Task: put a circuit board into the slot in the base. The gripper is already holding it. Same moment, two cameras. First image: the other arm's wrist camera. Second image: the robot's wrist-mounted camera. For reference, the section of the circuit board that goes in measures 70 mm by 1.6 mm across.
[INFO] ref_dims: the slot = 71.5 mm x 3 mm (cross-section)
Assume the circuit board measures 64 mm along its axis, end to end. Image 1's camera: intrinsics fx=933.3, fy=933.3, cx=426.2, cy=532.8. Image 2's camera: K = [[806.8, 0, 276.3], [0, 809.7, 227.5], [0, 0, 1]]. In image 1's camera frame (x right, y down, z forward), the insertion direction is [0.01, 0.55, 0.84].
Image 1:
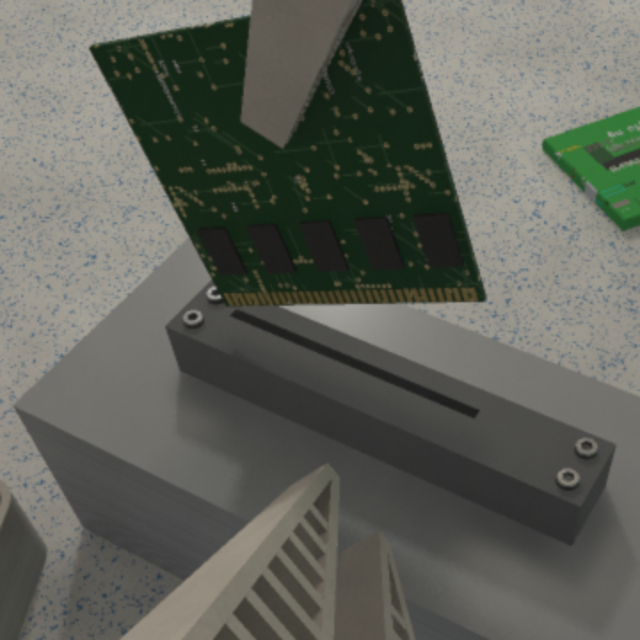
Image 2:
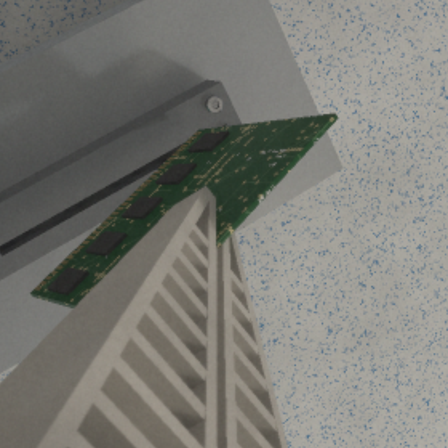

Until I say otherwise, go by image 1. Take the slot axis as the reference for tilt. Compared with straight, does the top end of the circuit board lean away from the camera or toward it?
away
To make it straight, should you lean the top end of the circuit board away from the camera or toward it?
toward
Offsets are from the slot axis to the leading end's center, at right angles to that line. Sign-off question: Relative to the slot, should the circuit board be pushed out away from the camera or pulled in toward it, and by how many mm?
In toward the camera, 1.9 mm
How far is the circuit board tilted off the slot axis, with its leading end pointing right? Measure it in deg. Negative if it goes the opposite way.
15
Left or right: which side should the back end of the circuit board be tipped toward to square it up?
Right
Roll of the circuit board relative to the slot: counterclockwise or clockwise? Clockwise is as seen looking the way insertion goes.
counterclockwise
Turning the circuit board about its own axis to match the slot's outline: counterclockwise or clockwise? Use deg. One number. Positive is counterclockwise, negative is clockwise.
-10
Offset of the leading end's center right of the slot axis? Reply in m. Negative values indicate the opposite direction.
0.0010
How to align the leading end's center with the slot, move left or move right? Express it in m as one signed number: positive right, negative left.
-0.0010
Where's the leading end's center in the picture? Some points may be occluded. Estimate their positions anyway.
[347, 302]
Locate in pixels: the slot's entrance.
[350, 361]
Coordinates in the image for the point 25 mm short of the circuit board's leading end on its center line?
[308, 207]
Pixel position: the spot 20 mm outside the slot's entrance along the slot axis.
[343, 300]
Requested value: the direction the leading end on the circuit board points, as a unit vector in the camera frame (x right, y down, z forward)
[0.28, 0.64, 0.71]
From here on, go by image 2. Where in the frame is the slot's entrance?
[105, 192]
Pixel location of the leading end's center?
[120, 208]
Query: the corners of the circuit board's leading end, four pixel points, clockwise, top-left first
[33, 289], [195, 132], [197, 136], [37, 293]
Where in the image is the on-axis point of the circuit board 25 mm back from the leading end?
[163, 209]
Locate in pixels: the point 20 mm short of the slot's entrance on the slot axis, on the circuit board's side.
[117, 203]
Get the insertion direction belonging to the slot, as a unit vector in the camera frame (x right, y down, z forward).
[-0.36, -0.20, 0.91]
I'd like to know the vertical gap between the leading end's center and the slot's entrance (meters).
0.0174 m
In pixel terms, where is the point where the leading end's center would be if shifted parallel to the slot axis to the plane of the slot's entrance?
[110, 197]
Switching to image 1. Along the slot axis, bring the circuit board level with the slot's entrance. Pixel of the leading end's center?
[353, 355]
